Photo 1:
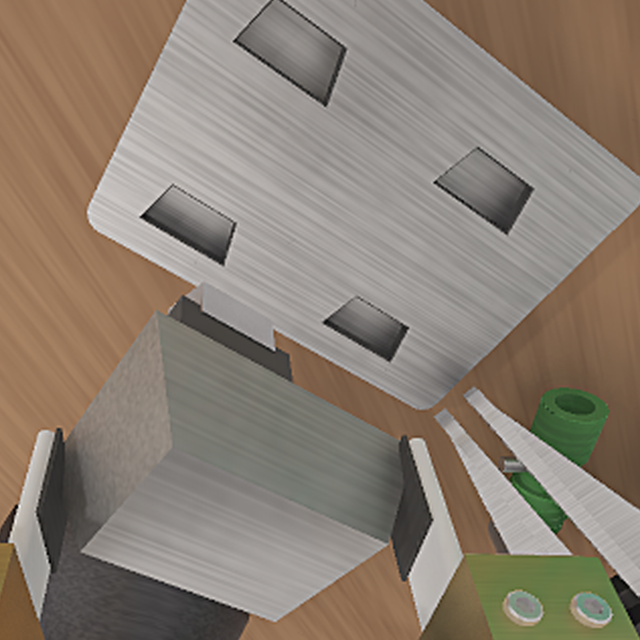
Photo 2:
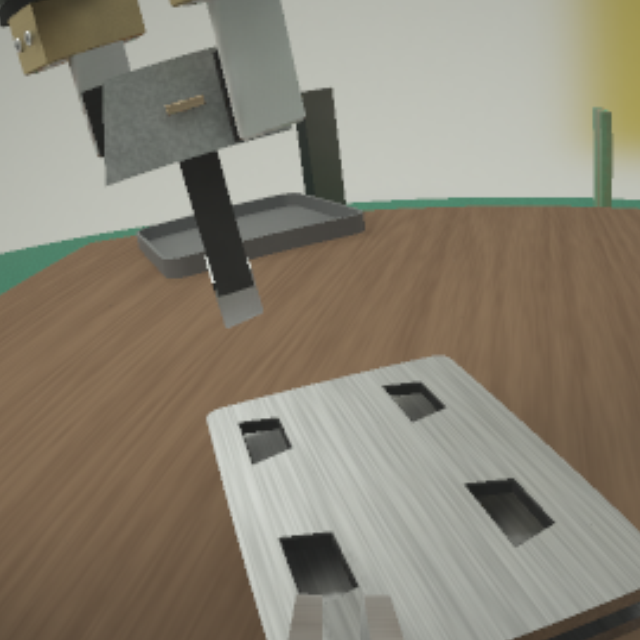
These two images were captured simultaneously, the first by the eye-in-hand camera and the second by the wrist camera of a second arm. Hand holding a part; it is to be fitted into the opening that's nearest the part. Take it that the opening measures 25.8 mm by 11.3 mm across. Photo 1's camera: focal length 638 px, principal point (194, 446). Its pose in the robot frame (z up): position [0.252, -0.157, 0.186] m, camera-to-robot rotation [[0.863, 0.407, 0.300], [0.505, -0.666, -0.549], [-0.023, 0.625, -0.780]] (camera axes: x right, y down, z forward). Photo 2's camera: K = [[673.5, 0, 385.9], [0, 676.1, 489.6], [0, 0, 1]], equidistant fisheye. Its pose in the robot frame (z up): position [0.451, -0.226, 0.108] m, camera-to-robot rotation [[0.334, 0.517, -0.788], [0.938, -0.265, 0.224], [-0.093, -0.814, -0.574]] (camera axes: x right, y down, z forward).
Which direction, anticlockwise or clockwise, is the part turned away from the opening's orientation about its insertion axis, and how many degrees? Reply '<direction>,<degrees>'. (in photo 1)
clockwise,2.2

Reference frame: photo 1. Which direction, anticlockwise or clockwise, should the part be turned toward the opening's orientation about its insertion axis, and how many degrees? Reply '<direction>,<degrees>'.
anticlockwise,2.2

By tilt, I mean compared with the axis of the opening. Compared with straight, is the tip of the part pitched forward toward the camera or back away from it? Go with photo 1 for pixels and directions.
The tip is pitched forward toward the camera.

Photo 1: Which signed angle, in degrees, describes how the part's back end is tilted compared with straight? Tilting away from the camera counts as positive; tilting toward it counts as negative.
+6.6°

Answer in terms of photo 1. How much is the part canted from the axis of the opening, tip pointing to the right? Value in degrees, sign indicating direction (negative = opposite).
-0.2

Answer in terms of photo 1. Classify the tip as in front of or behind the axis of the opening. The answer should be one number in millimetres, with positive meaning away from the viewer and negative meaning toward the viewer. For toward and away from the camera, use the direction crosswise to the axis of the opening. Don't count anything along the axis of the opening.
5.1

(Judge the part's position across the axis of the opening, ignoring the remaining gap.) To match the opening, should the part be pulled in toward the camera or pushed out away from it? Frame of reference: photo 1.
Pulled in
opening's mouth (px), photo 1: (193, 223)
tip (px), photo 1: (225, 315)
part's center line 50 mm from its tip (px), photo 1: (230, 483)
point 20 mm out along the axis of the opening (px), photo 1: (191, 252)
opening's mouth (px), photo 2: (264, 437)
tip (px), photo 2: (240, 306)
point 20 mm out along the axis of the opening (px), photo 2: (251, 375)
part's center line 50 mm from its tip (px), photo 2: (185, 113)
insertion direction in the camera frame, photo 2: [0.09, 0.81, 0.57]
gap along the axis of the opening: 43.4 mm
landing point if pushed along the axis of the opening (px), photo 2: (270, 453)
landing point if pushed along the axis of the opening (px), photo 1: (223, 242)

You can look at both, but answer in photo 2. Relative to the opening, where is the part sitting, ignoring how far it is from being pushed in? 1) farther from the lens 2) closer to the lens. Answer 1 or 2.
2

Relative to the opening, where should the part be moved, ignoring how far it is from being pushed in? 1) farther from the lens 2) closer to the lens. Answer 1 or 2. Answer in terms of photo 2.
1
